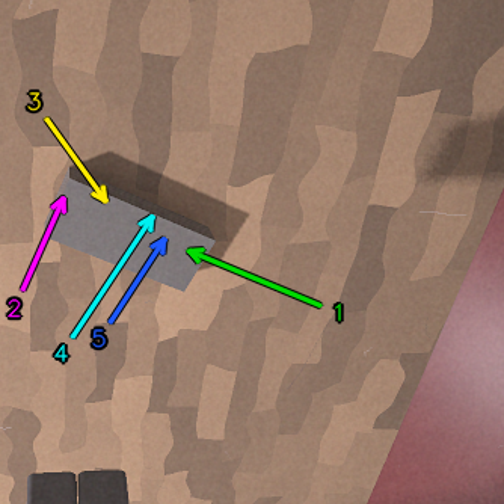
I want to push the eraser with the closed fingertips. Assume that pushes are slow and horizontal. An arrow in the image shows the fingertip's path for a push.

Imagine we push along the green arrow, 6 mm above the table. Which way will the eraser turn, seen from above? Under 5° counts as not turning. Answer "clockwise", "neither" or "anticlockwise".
neither
